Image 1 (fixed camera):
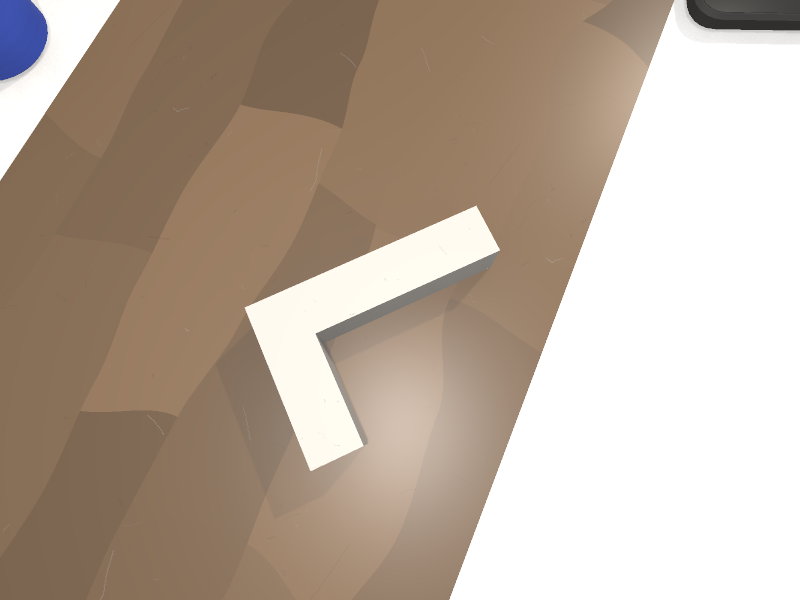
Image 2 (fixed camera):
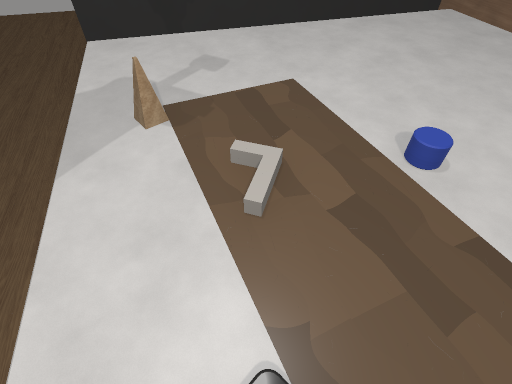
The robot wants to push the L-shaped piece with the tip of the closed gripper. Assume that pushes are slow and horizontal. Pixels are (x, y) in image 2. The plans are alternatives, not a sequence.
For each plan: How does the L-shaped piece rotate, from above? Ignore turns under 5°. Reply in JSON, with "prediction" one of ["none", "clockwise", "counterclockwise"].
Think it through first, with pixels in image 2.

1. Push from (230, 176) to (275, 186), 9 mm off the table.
Center of mass: (259, 170)
Looking along the push, its line passes 17 mm right of the center of mass.
Pushing on the right turns it counterclockwise.
Answer: {"prediction": "counterclockwise"}

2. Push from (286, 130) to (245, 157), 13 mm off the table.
Center of mass: (259, 170)
Looking along the push, its line passes 22 mm right of the center of mass.
Pushing on the right turns it counterclockwise.
Answer: {"prediction": "counterclockwise"}
